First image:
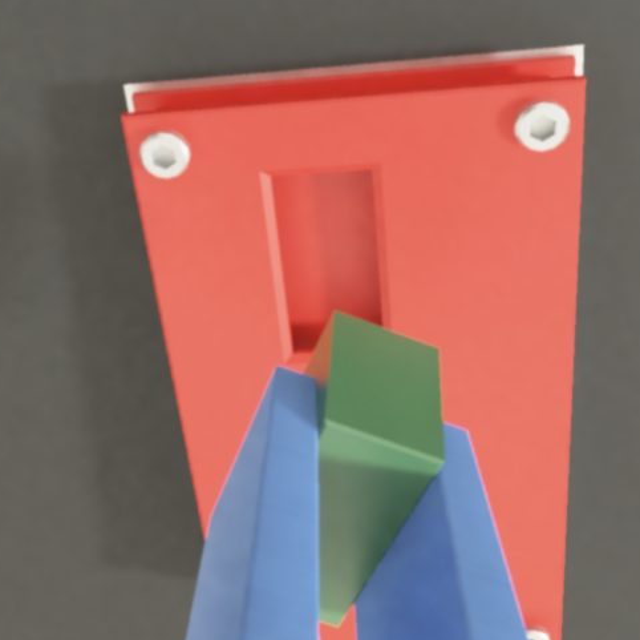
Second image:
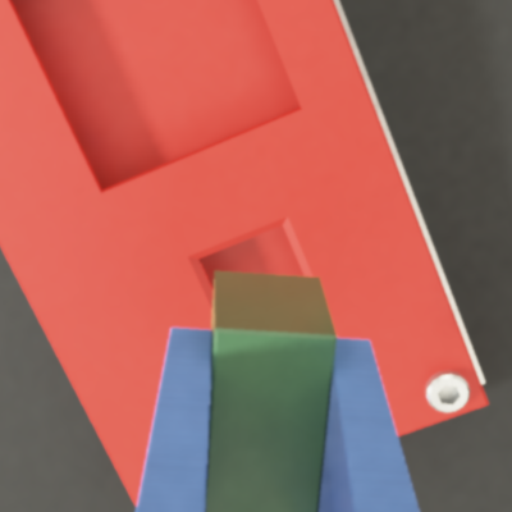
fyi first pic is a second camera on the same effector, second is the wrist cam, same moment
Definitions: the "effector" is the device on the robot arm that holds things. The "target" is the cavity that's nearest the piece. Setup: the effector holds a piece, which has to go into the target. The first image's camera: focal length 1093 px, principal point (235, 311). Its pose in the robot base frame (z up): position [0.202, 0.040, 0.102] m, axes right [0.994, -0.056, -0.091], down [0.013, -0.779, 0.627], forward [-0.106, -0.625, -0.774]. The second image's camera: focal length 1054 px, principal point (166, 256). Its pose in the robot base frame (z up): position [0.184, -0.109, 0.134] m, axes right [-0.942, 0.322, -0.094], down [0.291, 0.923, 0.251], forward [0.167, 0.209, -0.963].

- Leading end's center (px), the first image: (340, 414)
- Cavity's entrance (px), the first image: (329, 269)
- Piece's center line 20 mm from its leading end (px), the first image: (332, 526)
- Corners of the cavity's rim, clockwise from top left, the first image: (269, 178), (372, 171), (384, 353), (291, 357)
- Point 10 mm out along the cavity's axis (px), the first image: (327, 306)
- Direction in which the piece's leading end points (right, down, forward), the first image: [0.12, -0.57, 0.81]
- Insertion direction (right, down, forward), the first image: [0.10, -0.55, 0.83]
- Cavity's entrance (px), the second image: (277, 327)
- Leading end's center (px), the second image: (258, 378)
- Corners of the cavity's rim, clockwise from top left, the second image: (198, 260), (282, 226), (353, 391), (271, 420)
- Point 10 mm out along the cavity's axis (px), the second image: (280, 353)
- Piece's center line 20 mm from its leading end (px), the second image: (265, 448)
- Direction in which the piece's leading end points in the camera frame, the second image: [0.04, -0.31, 0.95]
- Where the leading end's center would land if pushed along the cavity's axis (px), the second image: (253, 301)
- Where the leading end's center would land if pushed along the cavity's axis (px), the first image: (344, 300)
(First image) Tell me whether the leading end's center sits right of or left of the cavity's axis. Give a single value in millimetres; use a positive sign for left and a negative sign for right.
-2
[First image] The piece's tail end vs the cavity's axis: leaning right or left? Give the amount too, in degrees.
Left, 1°
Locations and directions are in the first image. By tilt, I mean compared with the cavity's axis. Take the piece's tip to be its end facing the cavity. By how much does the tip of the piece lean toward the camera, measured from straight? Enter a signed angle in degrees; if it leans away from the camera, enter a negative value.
2°
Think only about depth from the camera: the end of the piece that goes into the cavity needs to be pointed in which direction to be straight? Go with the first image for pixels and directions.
Away from the camera
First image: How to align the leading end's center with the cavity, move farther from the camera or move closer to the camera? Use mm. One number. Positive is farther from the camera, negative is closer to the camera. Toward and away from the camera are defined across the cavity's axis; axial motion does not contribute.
-5
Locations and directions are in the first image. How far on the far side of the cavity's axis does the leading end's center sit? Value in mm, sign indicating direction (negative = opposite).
5
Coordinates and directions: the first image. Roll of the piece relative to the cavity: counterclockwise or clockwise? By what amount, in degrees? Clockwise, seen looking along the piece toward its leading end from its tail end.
Clockwise, 27°
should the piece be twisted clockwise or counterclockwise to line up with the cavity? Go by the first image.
counterclockwise
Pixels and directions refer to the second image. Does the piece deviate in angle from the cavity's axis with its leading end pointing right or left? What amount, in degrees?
Left, 1°
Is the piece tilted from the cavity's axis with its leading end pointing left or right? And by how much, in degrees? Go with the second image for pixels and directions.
Left, 1°
